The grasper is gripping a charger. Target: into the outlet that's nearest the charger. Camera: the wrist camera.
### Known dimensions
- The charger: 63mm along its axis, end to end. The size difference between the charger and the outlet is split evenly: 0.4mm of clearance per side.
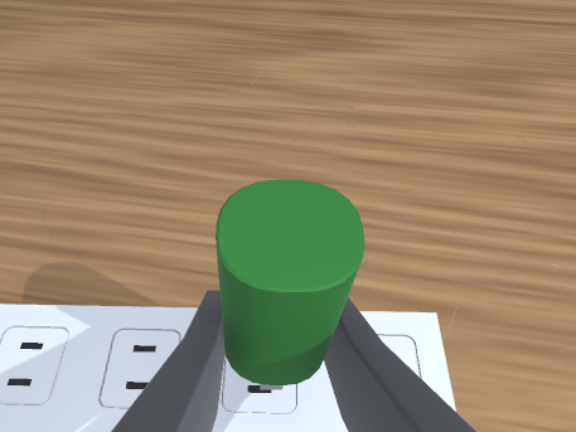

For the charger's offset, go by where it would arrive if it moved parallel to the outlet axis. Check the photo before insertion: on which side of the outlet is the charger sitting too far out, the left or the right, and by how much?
The right, 3.2 mm
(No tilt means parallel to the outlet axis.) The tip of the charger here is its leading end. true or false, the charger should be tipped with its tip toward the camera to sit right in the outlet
true
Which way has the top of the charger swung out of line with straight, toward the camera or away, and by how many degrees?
Toward the camera, 5°
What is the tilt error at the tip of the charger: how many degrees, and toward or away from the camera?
5° away from the camera
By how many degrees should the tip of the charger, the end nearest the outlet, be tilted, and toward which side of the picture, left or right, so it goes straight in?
2° to the right
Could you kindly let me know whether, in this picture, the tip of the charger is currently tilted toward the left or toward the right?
The tip is tilted toward the left.
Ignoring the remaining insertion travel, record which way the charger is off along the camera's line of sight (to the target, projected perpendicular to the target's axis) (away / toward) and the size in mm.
Toward, 1.5 mm
